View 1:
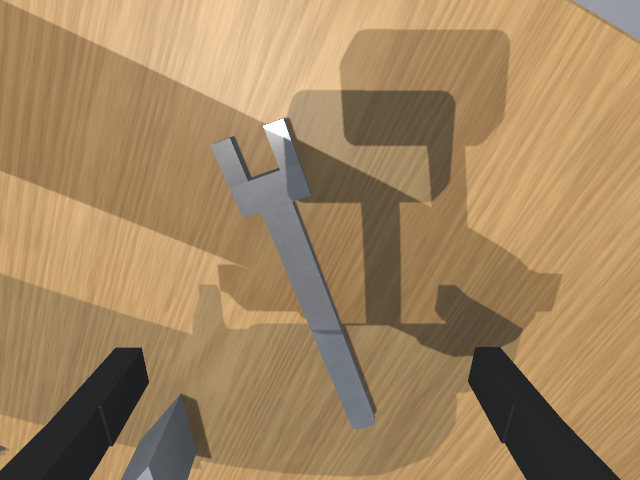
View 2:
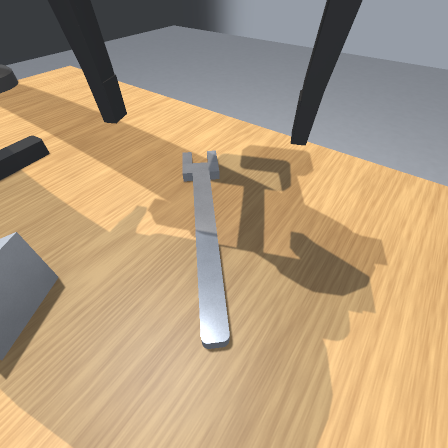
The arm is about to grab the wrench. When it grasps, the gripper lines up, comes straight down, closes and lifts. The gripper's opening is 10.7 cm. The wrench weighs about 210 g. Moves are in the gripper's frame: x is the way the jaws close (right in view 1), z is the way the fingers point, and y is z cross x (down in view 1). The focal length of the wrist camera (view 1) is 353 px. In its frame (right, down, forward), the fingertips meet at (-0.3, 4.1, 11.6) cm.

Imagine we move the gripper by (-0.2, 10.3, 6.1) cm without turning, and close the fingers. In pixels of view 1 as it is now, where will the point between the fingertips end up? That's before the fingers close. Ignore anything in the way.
(306, 431)

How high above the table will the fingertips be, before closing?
0.9 cm

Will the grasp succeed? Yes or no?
No

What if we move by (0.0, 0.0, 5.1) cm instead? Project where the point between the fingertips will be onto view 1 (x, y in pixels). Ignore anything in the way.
(310, 287)

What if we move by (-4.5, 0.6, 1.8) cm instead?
(191, 344)

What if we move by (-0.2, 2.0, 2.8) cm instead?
(304, 355)

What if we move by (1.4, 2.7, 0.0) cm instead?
(348, 424)
